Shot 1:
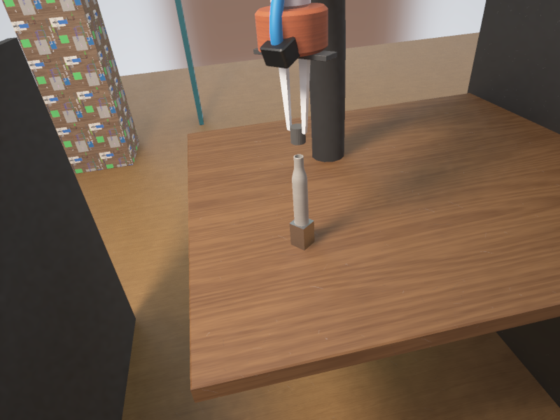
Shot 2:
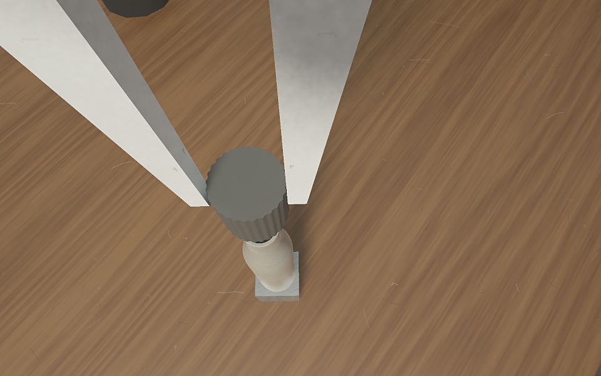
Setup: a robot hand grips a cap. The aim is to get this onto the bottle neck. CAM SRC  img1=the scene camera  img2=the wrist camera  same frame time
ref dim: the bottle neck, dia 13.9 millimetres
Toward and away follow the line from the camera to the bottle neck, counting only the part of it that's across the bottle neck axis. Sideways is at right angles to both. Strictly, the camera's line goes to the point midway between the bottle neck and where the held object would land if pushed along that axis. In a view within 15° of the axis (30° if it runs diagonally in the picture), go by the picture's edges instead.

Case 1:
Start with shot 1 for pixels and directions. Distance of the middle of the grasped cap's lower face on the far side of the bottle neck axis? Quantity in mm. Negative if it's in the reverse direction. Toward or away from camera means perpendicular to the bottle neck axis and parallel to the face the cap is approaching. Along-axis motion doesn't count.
-0.5
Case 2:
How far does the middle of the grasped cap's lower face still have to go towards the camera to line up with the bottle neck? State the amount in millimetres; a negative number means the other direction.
-0.5
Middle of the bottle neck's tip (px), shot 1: (298,156)
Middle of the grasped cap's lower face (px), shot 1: (298,142)
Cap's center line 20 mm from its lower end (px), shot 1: (297,128)
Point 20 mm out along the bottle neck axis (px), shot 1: (297,143)
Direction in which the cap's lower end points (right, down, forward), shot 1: [0.07, 0.83, 0.56]
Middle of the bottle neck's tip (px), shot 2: (259,227)
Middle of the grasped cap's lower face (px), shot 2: (255,209)
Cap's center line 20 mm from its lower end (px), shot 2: (247,186)
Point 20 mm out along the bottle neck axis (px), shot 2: (253,211)
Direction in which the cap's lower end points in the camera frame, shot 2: [-0.01, 0.35, 0.94]
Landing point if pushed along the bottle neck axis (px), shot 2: (262,227)
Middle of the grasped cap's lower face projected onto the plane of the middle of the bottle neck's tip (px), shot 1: (299,156)
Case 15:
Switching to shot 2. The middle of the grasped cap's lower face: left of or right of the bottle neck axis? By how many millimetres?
Right, 0.8 mm
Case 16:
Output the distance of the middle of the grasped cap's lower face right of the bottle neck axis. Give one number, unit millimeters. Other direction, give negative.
0.8
